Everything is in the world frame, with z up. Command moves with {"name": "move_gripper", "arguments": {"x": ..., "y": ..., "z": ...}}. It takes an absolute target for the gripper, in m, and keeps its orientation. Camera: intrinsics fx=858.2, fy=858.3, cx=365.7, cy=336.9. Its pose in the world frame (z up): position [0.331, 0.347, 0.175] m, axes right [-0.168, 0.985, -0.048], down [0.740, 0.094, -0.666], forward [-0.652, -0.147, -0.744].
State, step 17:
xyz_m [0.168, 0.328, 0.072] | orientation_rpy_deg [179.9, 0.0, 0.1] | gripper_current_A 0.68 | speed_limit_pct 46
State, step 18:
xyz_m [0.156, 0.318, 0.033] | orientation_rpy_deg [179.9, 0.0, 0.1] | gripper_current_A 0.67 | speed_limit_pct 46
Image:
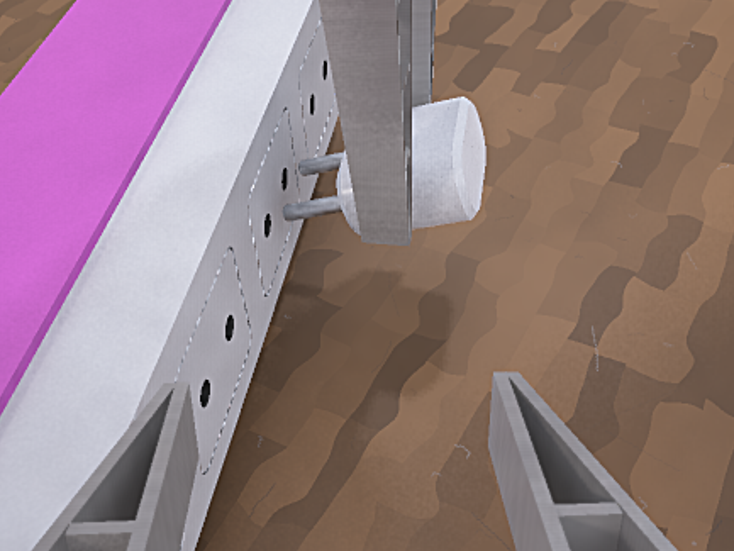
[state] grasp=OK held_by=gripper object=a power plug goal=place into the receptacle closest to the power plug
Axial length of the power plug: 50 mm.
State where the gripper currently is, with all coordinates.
[0.156, 0.318, 0.033]

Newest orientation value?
[179.9, 0.0, 0.1]
